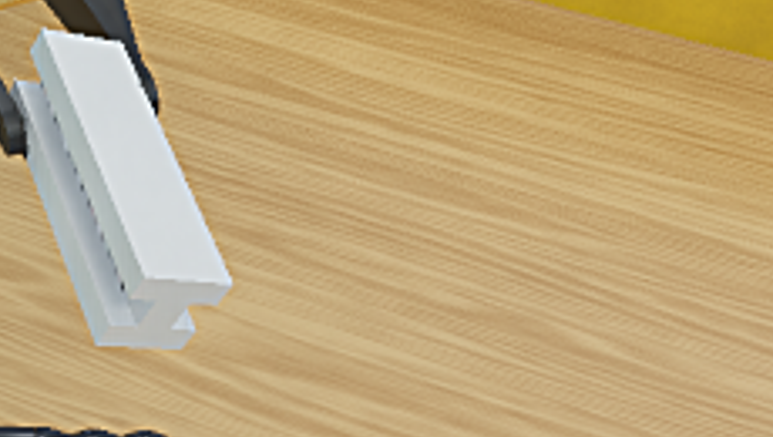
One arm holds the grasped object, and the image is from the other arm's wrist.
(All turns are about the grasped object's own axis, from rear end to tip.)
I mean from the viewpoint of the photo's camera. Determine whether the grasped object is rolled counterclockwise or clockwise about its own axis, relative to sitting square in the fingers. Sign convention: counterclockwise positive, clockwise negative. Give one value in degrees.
-26.4
